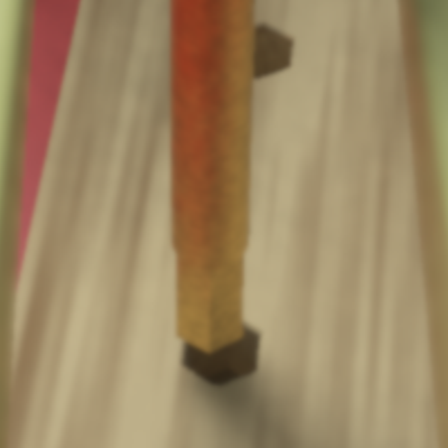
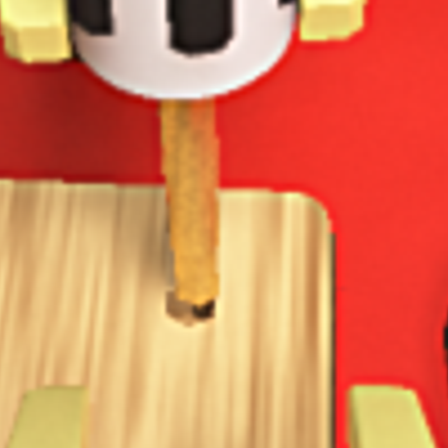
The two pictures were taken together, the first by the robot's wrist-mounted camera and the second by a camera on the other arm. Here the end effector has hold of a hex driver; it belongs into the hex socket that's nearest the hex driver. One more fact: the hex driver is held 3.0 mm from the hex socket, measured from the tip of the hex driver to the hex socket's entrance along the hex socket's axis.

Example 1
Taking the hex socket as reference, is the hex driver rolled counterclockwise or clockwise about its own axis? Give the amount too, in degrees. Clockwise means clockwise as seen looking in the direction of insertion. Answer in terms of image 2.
7 degrees counterclockwise
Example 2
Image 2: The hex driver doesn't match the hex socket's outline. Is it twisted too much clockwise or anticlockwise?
anticlockwise
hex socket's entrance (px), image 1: [221, 348]
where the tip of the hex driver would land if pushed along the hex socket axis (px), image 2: [197, 303]
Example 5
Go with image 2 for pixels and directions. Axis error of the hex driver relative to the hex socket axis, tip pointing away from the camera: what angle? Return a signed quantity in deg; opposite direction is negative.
1
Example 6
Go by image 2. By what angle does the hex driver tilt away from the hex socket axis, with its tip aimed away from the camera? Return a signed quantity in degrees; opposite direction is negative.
1
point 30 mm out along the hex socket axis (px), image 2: [191, 141]
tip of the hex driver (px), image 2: [197, 288]
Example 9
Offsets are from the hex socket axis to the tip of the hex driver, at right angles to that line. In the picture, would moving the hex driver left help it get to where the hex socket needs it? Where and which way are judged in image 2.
Yes
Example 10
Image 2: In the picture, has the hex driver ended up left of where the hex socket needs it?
No
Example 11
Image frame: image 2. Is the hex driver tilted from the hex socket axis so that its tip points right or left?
right
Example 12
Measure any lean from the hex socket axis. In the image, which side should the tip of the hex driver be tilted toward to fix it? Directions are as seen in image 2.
Left
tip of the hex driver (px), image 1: [209, 324]
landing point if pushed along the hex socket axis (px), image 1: [210, 348]
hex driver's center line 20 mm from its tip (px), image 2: [191, 185]
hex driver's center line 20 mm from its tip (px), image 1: [210, 147]
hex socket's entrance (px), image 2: [190, 303]
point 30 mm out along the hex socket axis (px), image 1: [207, 84]
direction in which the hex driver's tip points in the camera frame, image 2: [0.03, 0.59, 0.81]
